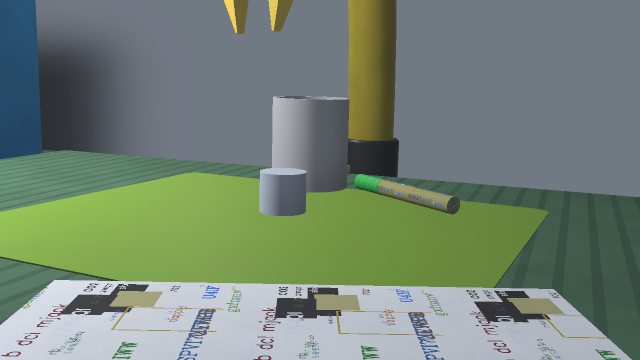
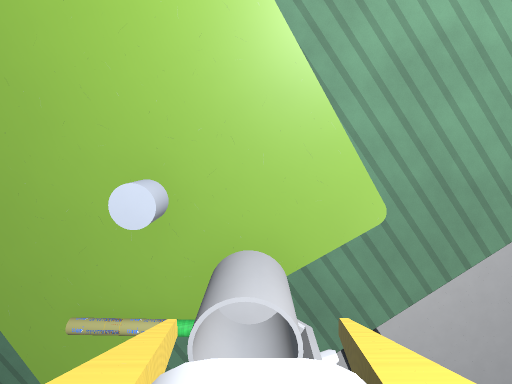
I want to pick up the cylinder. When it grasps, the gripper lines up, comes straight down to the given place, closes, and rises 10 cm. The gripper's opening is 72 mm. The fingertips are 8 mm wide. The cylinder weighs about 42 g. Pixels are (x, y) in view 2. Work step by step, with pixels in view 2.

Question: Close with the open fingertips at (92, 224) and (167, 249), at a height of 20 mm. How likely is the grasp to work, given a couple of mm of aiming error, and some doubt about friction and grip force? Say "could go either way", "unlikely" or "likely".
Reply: Way in: clear.
Between the pads: nothing. They close 8 mm to the side of it.
Answer: unlikely
